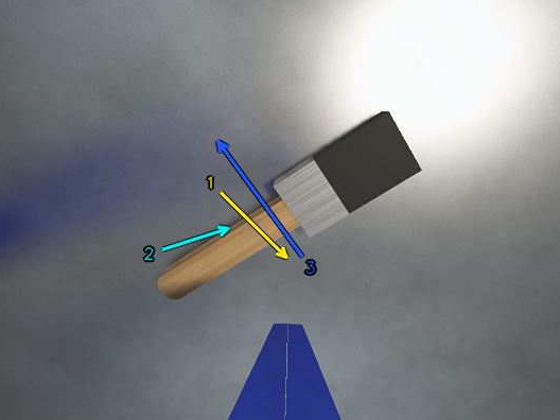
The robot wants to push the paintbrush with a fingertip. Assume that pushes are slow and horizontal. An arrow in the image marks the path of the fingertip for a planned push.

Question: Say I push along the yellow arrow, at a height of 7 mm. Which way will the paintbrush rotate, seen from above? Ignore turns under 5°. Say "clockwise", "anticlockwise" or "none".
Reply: anticlockwise
